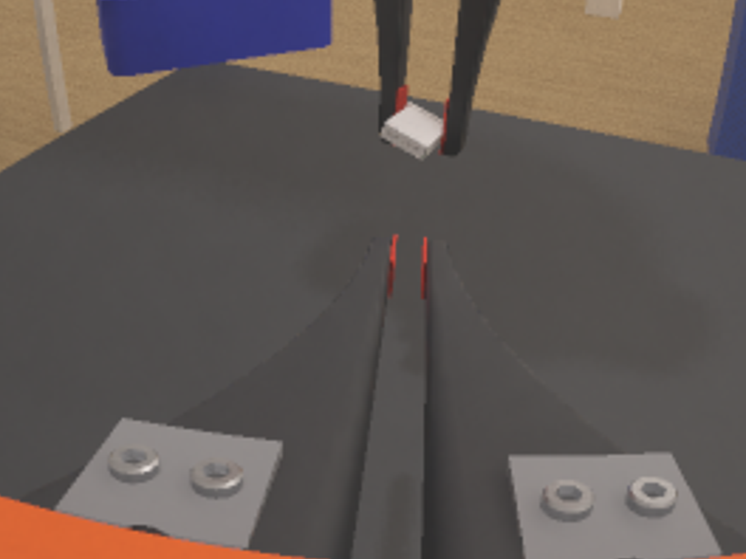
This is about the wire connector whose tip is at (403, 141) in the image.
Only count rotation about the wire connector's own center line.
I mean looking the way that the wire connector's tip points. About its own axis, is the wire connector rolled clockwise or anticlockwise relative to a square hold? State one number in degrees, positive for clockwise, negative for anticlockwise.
-19
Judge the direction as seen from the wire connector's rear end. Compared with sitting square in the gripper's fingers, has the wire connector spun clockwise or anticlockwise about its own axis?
anticlockwise
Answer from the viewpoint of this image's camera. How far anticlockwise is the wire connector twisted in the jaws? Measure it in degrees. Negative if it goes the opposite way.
-19
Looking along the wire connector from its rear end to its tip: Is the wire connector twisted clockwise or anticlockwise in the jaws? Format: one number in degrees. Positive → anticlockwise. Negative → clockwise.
+19
